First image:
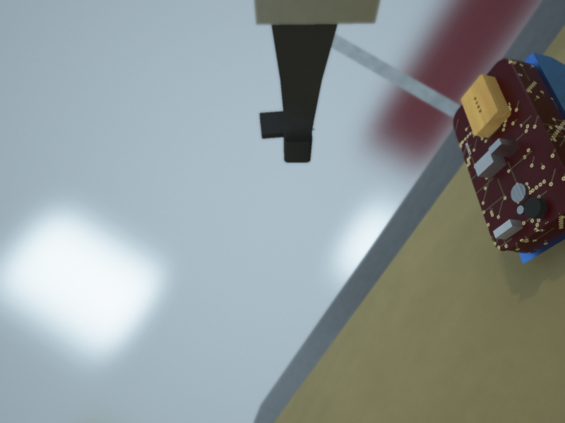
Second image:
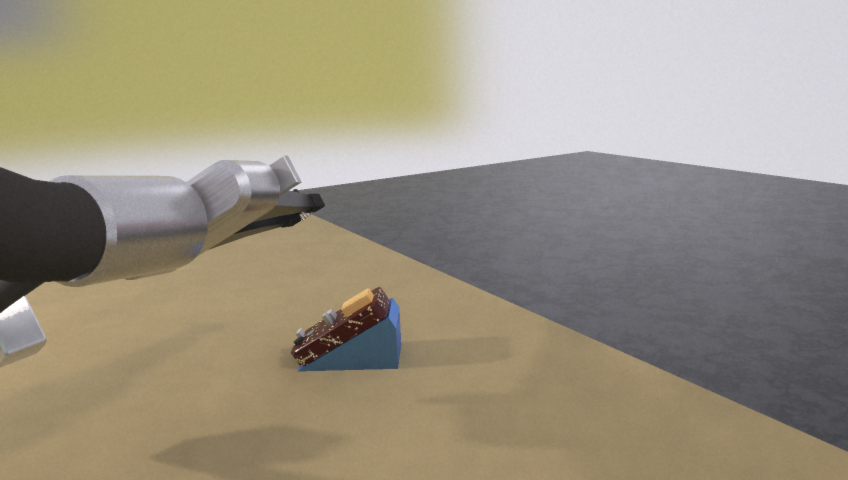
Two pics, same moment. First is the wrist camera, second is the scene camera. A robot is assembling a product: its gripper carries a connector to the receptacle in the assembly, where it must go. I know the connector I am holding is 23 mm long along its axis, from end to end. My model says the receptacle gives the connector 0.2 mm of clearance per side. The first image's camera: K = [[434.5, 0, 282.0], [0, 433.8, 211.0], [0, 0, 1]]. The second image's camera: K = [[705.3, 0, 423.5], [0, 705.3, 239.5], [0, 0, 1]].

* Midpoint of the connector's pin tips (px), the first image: (313, 121)
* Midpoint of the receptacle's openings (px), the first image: (477, 104)
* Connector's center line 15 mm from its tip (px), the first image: (278, 124)
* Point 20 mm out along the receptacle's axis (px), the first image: (436, 96)
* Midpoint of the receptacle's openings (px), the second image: (354, 298)
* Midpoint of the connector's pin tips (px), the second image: (307, 217)
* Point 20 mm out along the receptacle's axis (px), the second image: (339, 276)
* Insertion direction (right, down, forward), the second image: [0.53, 0.82, 0.20]
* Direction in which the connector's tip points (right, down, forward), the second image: [0.57, 0.82, -0.07]
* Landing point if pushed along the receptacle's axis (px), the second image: (356, 289)
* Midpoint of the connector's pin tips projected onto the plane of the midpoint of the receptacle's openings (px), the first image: (446, 144)
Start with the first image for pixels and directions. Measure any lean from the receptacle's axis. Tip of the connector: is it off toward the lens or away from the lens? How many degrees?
Toward the lens, 7.1°
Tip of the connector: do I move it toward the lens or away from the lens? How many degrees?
Away from the lens, 7.1°
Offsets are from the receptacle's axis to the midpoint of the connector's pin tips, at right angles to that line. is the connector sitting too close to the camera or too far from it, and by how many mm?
too far from the camera, 14.1 mm
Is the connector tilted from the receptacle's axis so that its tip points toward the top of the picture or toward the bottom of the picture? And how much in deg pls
14.1 deg up
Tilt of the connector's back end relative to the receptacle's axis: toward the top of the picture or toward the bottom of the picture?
Down
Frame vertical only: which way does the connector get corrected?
Toward the top
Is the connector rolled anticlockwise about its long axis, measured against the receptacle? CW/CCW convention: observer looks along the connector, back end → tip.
No
